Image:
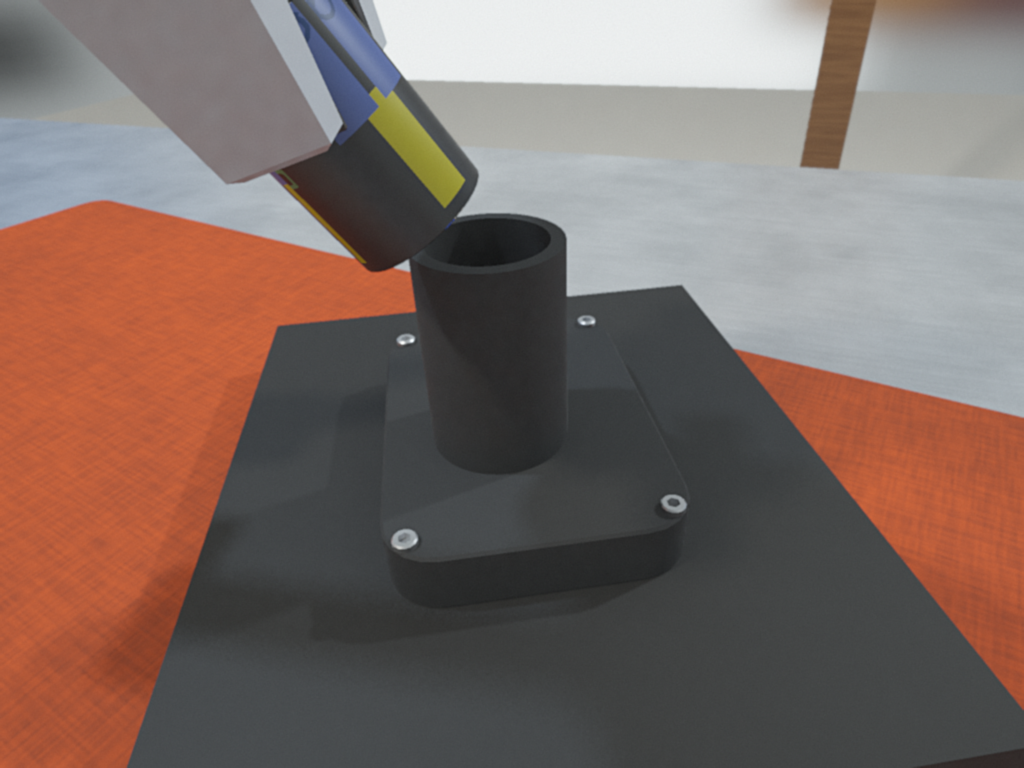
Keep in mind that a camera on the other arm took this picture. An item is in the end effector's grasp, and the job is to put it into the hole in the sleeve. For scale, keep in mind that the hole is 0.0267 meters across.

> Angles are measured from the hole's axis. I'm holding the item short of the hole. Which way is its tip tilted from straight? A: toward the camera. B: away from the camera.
B

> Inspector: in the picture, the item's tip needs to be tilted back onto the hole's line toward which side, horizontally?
Left

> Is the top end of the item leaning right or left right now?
Left

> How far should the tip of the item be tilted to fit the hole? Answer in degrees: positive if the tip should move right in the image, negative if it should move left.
-34°

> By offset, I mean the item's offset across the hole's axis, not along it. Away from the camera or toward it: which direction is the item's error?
Toward the camera.

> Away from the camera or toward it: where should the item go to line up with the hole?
Away from it

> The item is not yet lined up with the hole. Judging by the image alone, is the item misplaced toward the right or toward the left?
Toward the left
